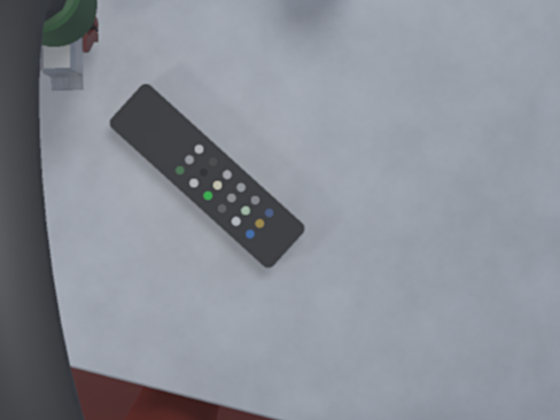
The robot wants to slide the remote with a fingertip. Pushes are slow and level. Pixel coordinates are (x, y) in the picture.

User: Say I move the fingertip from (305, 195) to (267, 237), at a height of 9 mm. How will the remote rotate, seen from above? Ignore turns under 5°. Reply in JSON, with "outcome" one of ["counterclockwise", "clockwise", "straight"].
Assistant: {"outcome": "clockwise"}
